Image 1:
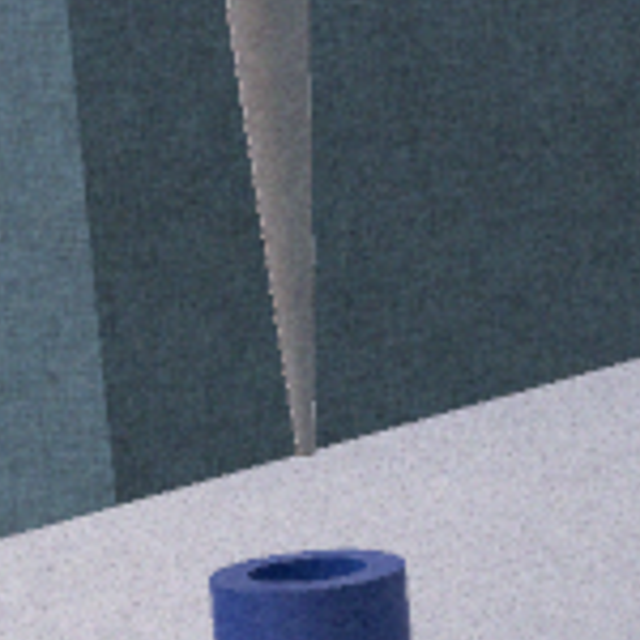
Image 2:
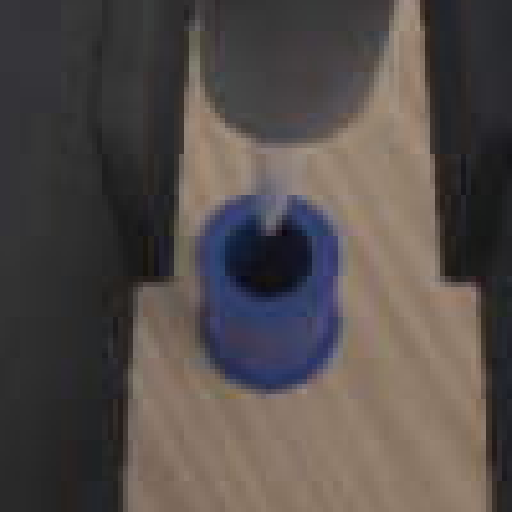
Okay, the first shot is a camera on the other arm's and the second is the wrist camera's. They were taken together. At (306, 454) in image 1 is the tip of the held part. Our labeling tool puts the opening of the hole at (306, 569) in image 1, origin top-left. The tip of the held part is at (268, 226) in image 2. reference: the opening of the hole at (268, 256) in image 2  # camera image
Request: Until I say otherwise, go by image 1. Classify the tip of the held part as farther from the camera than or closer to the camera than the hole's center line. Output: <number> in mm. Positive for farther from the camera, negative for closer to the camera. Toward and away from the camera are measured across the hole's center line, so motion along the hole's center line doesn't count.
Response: -0.8
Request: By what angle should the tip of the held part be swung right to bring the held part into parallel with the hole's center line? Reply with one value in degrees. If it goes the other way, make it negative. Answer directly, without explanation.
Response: 0
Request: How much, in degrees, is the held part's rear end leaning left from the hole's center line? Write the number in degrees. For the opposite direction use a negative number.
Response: 0
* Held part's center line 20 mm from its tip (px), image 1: (285, 206)
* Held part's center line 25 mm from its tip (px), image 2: (278, 145)
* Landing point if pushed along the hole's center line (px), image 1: (316, 570)
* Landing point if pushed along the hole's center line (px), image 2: (268, 247)
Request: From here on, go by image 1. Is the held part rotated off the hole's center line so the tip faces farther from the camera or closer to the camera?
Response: Farther
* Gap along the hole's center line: 9.5 mm
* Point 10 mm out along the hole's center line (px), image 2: (268, 235)
